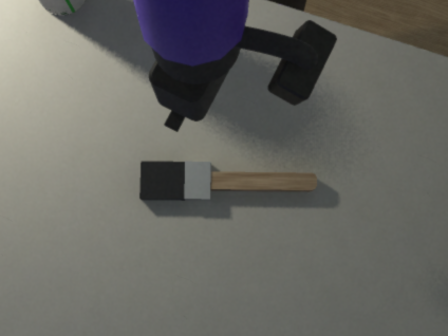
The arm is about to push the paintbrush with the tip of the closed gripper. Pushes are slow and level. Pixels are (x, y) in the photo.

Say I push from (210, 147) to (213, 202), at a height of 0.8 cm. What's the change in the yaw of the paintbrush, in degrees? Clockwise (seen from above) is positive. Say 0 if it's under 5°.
-27
